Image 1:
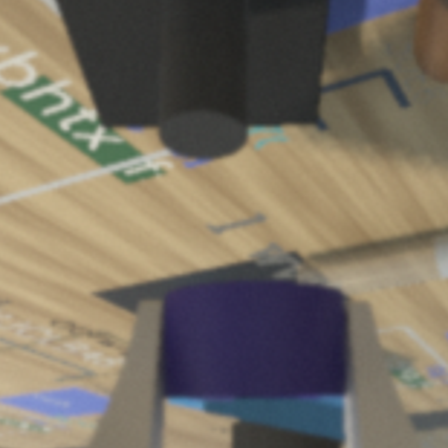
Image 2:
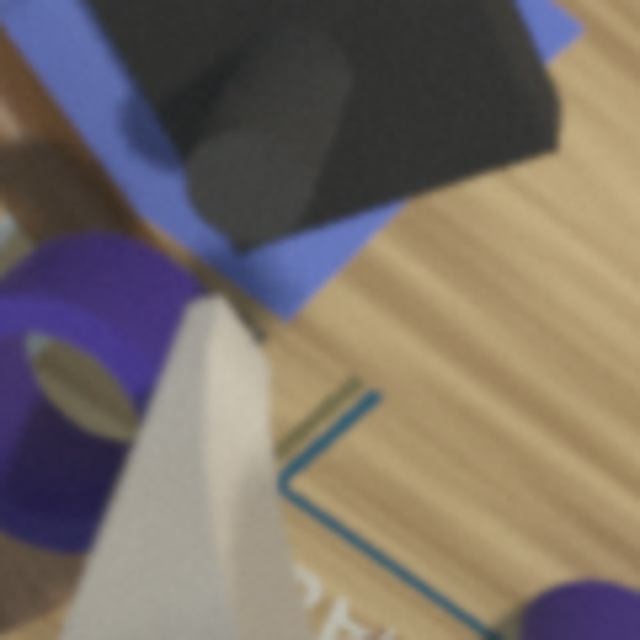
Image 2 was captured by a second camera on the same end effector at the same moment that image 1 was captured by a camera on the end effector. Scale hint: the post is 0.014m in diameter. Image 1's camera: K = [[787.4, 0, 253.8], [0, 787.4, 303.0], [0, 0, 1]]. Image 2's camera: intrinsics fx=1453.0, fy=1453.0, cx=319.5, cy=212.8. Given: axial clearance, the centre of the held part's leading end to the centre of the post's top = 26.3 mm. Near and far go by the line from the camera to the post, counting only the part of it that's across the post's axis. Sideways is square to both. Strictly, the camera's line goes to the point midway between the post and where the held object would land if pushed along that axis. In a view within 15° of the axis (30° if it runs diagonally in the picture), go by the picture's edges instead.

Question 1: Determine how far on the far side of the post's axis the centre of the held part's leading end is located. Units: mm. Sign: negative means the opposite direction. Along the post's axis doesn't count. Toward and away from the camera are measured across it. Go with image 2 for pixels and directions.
6.1

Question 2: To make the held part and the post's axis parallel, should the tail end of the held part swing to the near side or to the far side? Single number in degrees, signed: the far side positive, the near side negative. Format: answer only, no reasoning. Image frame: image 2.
8

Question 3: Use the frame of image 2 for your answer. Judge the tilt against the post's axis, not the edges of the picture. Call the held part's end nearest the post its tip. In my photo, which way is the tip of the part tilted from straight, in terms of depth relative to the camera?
Away from the camera

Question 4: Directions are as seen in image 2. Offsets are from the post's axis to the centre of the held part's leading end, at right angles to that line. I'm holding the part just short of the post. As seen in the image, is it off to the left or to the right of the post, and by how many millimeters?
To the left, 4.8 mm

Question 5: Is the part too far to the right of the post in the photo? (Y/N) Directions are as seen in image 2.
N

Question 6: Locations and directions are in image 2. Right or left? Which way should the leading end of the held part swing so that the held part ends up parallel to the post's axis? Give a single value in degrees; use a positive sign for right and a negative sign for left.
-9

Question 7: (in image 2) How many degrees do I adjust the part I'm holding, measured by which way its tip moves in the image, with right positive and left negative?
-9°
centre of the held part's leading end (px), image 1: [254, 294]
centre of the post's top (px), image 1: [203, 137]
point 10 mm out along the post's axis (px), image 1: [202, 194]
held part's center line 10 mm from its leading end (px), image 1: [255, 364]
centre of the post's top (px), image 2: [245, 189]
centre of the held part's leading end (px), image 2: [113, 355]
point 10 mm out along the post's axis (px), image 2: [222, 239]
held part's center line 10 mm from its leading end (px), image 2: [68, 404]
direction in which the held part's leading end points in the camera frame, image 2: [0.28, -0.35, 0.89]
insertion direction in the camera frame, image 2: [0.19, -0.53, 0.83]
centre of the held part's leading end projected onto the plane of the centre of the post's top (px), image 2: [186, 211]
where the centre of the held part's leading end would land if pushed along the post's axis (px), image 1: [253, 135]
